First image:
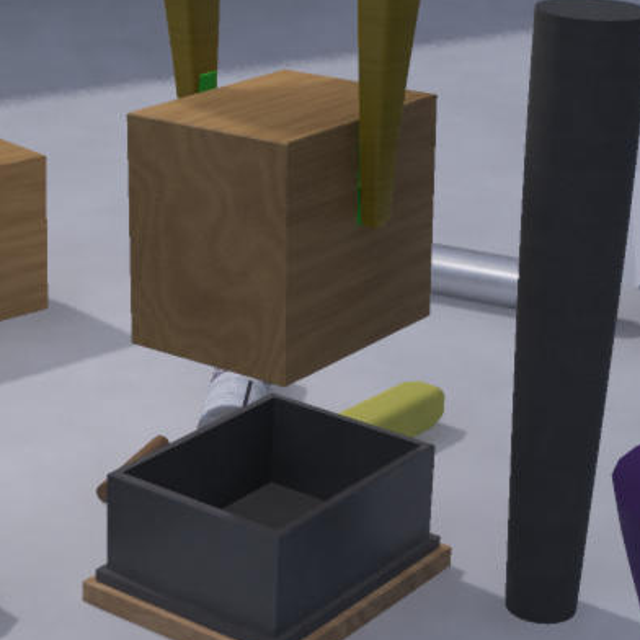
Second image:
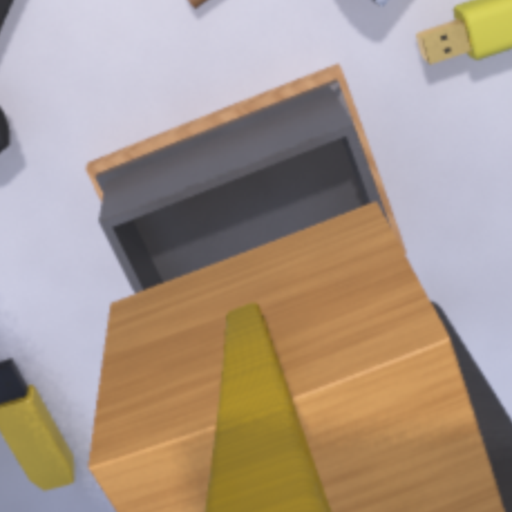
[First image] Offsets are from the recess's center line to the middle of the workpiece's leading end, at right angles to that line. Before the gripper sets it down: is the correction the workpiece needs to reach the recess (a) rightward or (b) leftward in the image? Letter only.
b
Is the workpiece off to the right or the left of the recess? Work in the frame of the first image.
It's off to the right.
